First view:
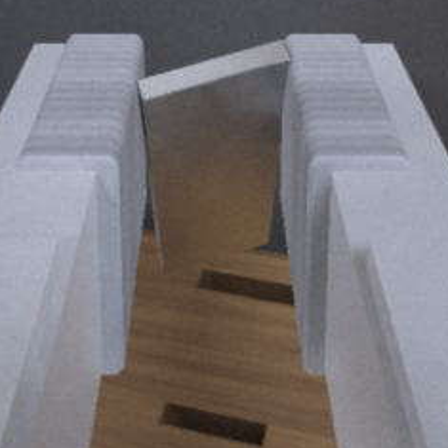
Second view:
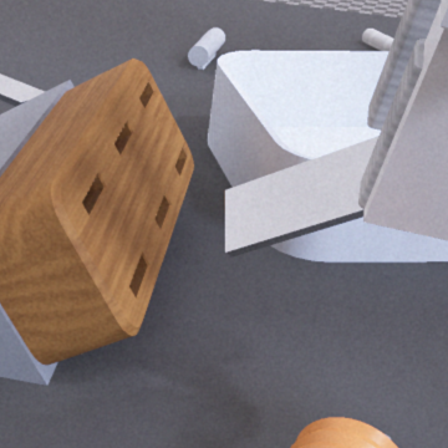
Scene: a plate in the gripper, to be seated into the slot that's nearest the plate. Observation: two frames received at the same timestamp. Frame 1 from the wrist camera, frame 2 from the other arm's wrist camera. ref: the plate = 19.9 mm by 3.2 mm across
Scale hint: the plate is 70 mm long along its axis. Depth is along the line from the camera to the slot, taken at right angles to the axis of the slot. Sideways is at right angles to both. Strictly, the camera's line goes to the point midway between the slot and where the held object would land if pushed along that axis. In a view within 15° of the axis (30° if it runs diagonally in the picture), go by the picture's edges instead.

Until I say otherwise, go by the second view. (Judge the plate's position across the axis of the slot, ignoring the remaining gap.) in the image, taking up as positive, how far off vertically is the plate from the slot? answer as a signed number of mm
+5 mm
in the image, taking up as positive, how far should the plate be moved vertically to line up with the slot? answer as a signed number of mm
-5 mm
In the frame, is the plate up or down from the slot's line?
It's up from the line in the frame.
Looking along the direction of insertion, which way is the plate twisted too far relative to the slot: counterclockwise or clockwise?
counterclockwise
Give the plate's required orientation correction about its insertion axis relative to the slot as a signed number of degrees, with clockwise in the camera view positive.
32.5°
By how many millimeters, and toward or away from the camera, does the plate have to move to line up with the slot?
2 mm away from the camera.
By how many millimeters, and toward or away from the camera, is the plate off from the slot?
2 mm toward the camera.
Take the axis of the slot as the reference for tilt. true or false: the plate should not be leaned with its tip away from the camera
true
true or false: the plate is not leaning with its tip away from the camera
false
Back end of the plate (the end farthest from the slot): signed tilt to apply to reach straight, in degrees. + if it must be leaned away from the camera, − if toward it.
11.3°
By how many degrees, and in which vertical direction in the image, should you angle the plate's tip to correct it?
2.7° down
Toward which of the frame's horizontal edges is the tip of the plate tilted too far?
Toward the top edge
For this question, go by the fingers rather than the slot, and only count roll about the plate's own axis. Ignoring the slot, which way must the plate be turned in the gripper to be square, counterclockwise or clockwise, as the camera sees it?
It must be turned clockwise in the gripper.
